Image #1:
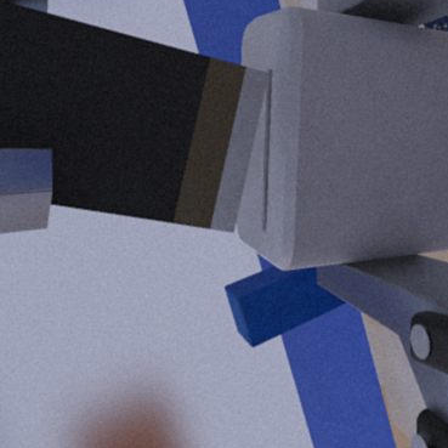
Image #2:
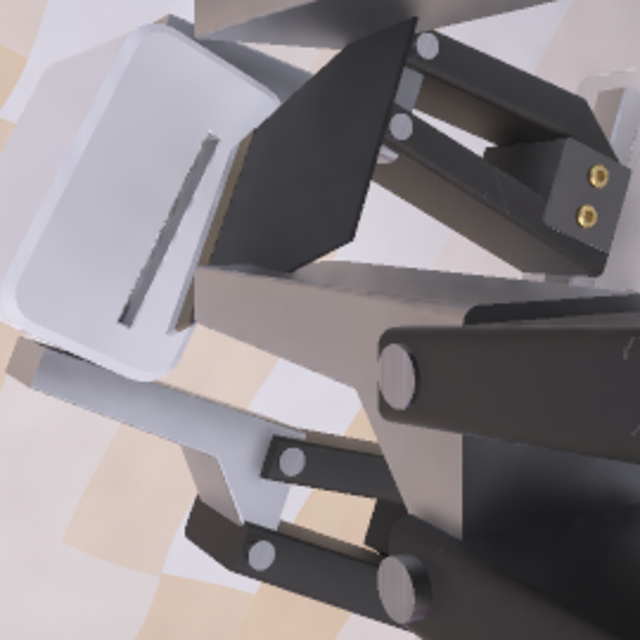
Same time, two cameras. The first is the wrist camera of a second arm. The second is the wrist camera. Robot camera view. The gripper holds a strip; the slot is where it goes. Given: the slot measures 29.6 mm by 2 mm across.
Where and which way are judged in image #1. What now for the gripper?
Tilt the strip's rear end 12 degrees toward the bottom of the picture and 11 degrees toward the viewer, pivoting on its tip. Roll it 2 degrees clockwise, as seen from its rear end. Move the strip 0.0033 m away from the viewer. Then guide it straight in.

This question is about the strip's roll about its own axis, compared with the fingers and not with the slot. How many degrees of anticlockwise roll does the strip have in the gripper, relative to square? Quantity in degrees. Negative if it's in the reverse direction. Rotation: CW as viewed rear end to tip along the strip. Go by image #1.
-24
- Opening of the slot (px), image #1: [266, 150]
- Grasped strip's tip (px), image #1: [251, 152]
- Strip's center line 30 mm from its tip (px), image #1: [56, 110]
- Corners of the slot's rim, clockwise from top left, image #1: [267, 69], [271, 68], [265, 231], [261, 228]
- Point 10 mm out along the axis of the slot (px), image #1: [211, 150]
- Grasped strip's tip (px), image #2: [202, 239]
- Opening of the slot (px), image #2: [171, 228]
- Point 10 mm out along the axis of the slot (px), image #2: [199, 229]
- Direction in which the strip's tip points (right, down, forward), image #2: [-0.40, 0.25, 0.88]
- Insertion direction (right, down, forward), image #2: [-0.49, -0.01, 0.87]
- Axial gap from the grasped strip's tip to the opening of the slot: 0.0041 m
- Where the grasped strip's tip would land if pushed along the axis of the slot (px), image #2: [190, 238]
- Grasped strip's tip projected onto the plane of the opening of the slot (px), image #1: [273, 152]

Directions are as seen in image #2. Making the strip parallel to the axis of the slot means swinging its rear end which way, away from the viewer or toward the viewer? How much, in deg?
Away, 7 degrees

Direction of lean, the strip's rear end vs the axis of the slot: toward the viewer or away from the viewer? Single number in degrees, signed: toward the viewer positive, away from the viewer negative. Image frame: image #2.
+7
